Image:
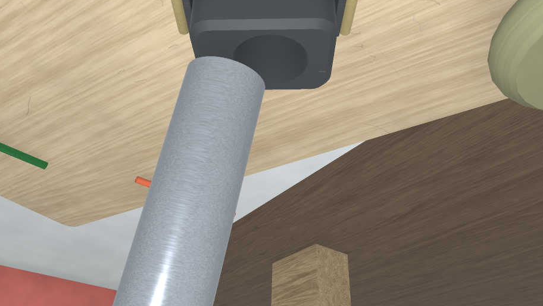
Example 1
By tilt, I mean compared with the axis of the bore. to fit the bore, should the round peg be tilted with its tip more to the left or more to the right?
left
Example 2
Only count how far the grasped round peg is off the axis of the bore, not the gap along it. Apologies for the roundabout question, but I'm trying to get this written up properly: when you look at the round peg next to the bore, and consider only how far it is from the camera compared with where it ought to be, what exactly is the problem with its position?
It's too close to the camera
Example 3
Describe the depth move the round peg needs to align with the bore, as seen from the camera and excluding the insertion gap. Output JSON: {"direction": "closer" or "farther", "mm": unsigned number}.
{"direction": "farther", "mm": 3}
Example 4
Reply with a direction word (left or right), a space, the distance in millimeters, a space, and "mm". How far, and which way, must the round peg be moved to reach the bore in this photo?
right 14 mm
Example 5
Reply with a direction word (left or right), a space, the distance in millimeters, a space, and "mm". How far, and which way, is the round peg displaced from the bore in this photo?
left 14 mm
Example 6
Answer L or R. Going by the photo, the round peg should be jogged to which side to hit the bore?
R
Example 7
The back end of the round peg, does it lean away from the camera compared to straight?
Yes
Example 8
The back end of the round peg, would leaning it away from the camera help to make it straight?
No
